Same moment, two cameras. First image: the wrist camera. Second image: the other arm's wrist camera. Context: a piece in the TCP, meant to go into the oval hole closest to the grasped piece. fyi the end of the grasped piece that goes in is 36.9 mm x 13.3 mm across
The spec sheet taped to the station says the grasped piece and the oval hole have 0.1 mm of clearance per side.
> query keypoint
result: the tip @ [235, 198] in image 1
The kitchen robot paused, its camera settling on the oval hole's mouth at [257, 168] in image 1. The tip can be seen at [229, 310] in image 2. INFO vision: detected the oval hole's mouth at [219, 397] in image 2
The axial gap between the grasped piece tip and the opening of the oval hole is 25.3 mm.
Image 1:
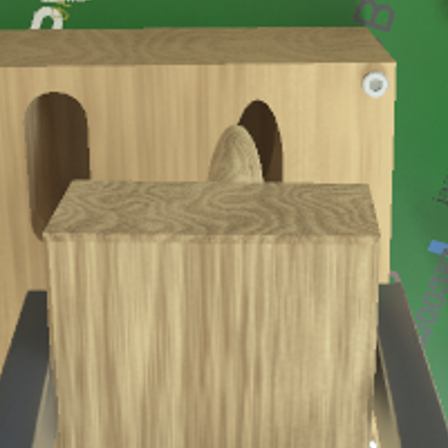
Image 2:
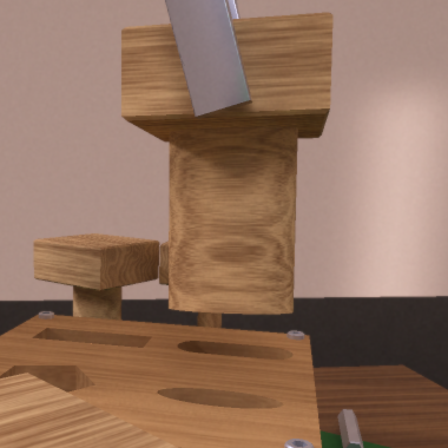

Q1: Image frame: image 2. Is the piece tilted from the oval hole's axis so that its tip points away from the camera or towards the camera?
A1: towards
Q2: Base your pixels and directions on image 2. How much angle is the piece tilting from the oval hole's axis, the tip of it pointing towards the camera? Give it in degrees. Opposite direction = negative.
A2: 4
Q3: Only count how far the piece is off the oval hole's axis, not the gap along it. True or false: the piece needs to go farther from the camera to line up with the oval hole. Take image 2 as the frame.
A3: False
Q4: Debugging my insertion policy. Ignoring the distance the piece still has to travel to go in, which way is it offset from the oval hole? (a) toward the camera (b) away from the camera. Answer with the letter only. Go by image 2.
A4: b
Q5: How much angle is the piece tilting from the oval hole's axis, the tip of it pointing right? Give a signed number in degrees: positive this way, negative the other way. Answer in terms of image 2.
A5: 2
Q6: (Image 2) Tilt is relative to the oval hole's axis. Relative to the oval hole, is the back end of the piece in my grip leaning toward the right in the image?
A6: No
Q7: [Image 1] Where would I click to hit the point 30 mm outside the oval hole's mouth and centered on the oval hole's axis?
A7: [263, 209]
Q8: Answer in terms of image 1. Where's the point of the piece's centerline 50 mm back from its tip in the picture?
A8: [222, 304]
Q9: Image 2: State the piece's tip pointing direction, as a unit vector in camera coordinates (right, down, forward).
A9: [0.00, 0.99, 0.10]
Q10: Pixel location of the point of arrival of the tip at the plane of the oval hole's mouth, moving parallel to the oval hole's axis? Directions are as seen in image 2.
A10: [225, 391]
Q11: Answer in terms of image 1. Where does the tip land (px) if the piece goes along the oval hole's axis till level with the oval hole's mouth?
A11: [233, 164]
